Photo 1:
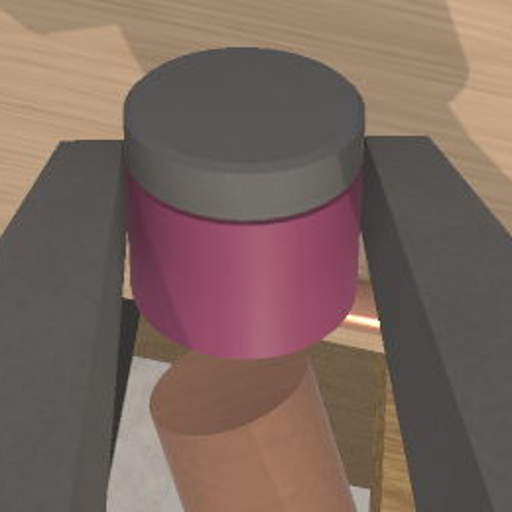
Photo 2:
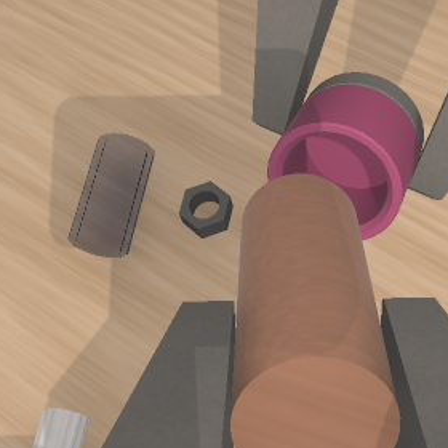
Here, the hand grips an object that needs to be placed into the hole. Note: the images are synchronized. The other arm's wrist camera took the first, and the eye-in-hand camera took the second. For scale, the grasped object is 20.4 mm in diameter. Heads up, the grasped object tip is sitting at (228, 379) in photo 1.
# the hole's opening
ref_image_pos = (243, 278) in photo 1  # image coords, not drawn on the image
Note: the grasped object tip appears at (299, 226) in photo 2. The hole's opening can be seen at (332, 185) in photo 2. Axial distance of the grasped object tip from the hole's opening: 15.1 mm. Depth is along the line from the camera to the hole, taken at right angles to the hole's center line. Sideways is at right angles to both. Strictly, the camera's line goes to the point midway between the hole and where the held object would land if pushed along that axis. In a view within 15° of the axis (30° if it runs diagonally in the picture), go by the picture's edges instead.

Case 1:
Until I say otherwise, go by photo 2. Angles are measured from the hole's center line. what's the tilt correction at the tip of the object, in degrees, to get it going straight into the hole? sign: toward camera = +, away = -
+15°
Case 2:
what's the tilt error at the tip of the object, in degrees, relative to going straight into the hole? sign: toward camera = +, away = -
-15°
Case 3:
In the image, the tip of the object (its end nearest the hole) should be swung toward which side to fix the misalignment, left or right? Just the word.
right
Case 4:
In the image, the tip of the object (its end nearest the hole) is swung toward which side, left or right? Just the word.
left
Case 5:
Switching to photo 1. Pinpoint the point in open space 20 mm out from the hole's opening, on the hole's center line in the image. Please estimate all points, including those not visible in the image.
(243, 410)
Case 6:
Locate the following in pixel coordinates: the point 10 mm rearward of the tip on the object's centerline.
(251, 451)
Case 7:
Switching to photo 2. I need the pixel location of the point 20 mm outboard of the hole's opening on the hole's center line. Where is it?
(301, 246)
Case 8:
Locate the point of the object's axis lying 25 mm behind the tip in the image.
(305, 306)
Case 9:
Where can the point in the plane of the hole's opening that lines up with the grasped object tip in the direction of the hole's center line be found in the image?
(323, 182)
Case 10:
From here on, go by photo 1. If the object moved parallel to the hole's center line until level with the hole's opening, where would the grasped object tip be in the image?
(227, 278)
